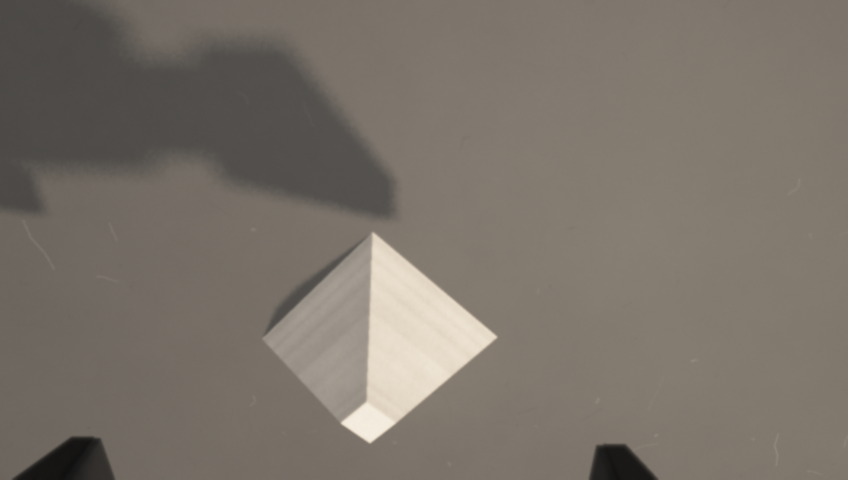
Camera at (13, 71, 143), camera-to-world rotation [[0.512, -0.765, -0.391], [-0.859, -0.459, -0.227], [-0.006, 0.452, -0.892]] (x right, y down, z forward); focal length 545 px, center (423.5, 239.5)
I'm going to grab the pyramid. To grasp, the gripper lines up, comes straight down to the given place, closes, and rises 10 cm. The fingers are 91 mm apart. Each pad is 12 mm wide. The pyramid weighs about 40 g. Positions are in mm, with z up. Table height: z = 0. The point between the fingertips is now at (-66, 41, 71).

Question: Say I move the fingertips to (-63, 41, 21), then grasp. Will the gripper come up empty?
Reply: Yes

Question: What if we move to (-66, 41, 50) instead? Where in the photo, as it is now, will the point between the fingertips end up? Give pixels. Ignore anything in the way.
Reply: (361, 387)

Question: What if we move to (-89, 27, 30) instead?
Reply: (373, 411)

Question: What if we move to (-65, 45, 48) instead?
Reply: (347, 372)

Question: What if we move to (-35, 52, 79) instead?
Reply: (373, 353)
